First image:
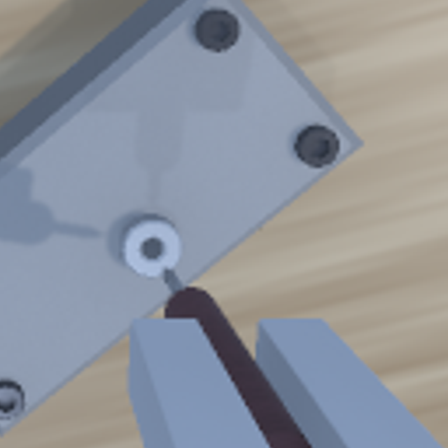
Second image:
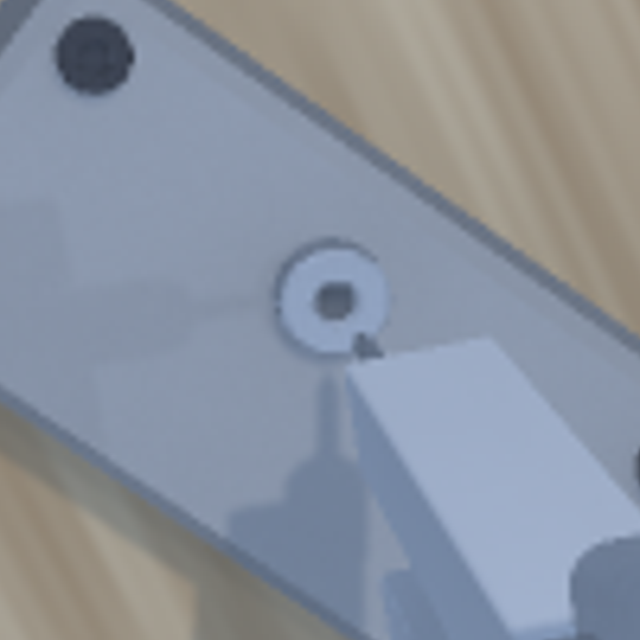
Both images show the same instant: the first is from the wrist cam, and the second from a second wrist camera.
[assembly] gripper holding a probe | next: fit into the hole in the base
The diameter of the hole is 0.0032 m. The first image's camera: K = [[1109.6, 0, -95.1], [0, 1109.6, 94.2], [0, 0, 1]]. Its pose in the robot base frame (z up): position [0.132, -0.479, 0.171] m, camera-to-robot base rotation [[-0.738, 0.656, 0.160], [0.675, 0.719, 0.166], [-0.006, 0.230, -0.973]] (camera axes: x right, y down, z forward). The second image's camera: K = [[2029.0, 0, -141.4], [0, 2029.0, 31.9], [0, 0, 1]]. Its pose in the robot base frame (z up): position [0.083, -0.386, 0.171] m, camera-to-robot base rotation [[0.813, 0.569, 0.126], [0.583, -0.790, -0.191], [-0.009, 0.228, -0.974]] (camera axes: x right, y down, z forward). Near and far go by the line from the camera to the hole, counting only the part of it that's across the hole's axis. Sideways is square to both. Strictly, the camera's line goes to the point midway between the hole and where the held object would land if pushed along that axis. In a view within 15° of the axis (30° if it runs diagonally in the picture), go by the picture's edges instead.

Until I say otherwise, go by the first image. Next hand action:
It's lined up and straight, so push it straight in.
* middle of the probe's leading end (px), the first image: [164, 267]
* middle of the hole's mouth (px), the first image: [153, 249]
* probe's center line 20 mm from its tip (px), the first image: [201, 330]
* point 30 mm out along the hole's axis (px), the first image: [206, 342]
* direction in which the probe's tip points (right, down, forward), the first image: [0.00, -0.23, 0.97]
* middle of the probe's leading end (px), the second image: [356, 333]
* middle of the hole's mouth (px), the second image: [337, 304]
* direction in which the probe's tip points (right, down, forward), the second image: [0.01, -0.22, 0.98]
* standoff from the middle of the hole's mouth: 6.6 mm
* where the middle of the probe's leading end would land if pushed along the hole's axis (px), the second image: [337, 302]
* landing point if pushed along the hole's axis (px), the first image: [154, 250]

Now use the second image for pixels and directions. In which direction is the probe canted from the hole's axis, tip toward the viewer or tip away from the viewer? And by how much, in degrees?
Hard to tell from this view: somewhere between 21° toward and 7° away. A closer look or another angle would help.
